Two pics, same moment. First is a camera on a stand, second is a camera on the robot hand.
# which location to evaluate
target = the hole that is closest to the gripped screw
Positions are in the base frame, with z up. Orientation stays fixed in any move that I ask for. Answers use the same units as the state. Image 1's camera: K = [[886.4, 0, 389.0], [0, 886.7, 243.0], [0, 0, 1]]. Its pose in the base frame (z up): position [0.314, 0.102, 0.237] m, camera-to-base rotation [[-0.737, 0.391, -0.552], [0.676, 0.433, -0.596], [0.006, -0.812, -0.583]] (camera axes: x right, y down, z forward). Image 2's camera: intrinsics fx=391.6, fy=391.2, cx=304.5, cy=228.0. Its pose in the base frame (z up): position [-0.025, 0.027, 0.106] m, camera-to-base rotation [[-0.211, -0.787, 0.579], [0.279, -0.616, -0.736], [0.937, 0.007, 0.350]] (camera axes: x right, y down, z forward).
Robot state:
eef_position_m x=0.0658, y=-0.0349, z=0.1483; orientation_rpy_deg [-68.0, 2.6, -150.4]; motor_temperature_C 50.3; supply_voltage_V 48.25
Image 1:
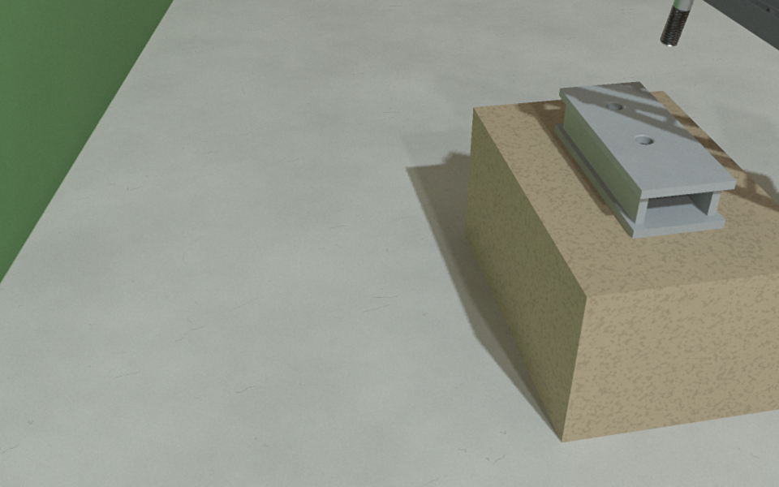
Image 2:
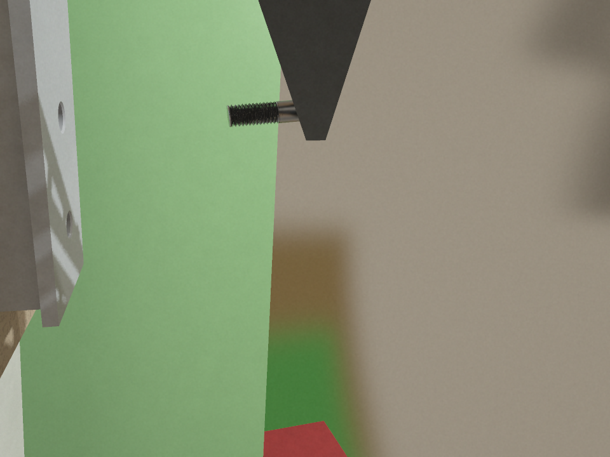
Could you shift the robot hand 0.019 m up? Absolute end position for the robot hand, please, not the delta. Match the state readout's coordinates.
x=0.0658, y=-0.0349, z=0.1673
